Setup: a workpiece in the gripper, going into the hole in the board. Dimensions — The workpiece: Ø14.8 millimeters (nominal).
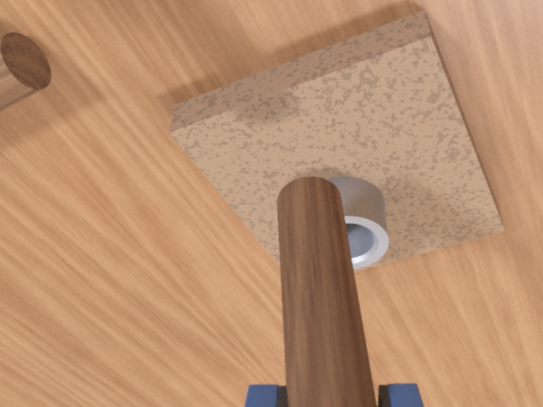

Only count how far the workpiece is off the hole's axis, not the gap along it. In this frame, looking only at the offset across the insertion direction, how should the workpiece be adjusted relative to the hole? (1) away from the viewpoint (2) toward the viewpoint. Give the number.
1
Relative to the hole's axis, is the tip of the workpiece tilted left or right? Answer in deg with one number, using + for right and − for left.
-4
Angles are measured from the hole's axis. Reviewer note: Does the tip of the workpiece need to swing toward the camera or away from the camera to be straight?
The tip needs to swing 8° toward the camera.
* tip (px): (309, 202)
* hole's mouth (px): (345, 244)
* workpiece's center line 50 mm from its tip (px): (330, 391)
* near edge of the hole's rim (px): (345, 225)
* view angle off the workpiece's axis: 40 deg
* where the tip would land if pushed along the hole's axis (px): (309, 163)
